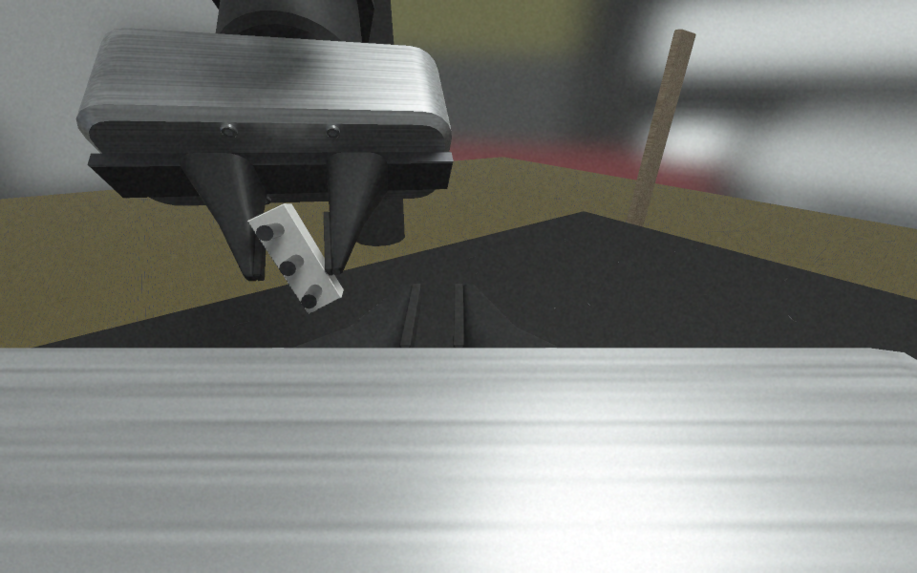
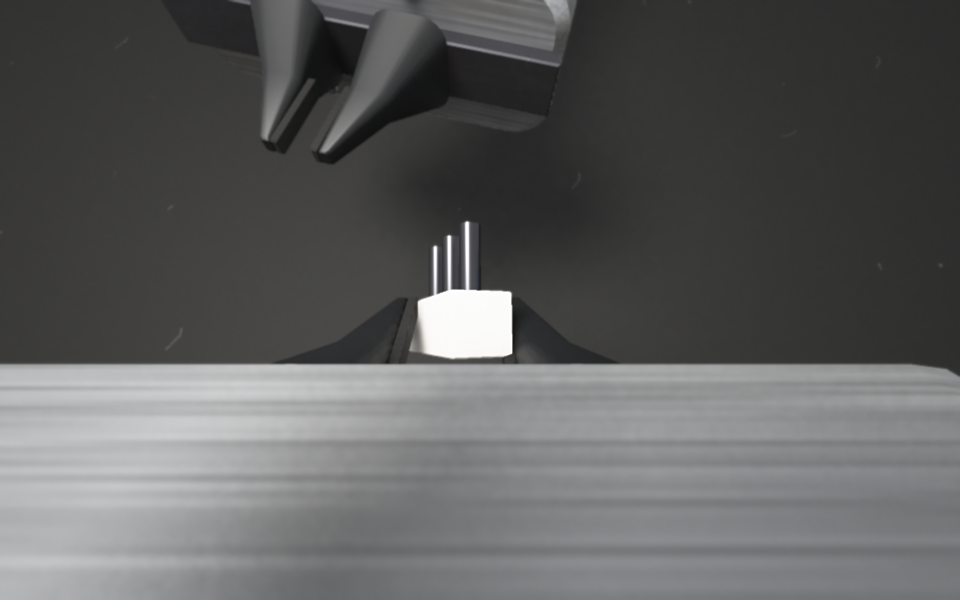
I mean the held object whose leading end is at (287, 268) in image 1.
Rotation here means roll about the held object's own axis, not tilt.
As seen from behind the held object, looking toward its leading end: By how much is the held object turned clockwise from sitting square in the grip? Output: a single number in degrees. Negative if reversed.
23
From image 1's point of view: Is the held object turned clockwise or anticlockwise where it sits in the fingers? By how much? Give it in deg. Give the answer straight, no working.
23° anticlockwise
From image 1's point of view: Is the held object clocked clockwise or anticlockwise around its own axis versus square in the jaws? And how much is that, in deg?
23° anticlockwise
